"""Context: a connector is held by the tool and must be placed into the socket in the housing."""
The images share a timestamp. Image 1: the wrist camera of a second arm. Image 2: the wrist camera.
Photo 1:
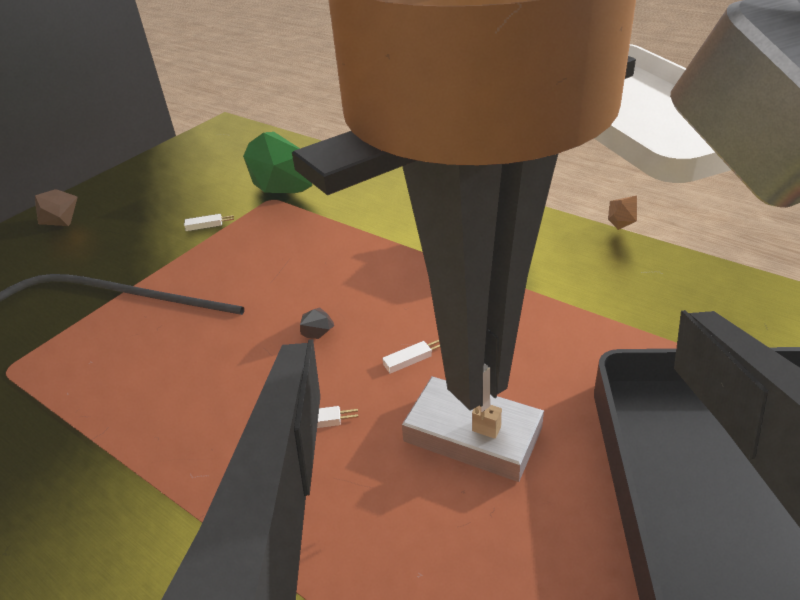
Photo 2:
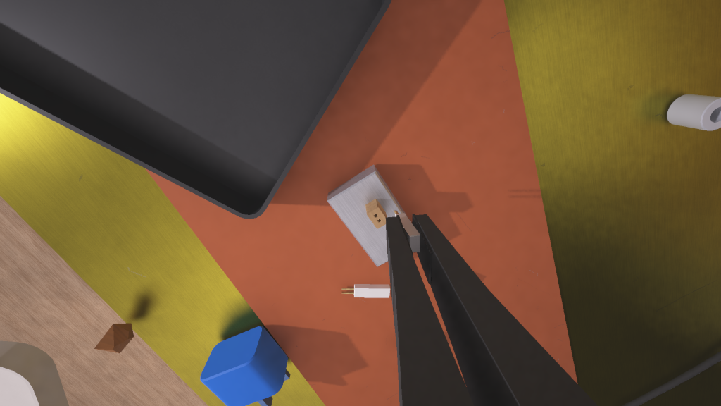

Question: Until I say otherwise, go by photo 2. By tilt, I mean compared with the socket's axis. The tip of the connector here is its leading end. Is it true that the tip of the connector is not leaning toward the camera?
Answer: Yes
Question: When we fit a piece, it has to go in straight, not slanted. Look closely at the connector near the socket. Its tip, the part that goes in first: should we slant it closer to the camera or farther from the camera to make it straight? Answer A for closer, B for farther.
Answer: A
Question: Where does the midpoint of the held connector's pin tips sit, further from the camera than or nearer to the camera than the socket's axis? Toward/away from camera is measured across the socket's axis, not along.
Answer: nearer
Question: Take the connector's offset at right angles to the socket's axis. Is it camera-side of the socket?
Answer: Yes.
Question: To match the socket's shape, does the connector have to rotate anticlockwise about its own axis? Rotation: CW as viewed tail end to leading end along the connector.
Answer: yes
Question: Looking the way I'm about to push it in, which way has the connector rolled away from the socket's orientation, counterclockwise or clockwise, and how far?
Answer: Clockwise, 29°.
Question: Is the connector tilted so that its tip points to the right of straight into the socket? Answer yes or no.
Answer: no
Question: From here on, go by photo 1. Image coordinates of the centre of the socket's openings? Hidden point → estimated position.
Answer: [486, 410]
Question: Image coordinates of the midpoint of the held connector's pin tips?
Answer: [479, 415]
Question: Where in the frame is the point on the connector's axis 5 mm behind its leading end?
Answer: [479, 408]
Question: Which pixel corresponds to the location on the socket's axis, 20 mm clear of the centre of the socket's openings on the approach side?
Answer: [487, 377]
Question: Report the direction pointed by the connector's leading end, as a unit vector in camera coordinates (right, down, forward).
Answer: [0.10, 0.70, 0.71]
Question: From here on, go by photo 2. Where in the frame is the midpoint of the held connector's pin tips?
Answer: [395, 214]
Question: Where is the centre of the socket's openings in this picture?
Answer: [377, 218]
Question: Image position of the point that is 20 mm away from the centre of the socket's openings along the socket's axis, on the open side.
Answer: [381, 237]
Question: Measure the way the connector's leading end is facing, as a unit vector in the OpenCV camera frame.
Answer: [-0.13, -0.33, 0.93]
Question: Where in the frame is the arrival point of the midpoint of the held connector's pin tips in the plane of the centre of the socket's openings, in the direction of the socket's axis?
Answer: [393, 207]
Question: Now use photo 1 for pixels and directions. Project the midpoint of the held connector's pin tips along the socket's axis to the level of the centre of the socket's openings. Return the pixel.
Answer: [479, 428]
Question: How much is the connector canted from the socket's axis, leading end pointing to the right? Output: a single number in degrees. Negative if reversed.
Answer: 1
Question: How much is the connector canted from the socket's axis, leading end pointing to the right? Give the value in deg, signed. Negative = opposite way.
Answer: 1
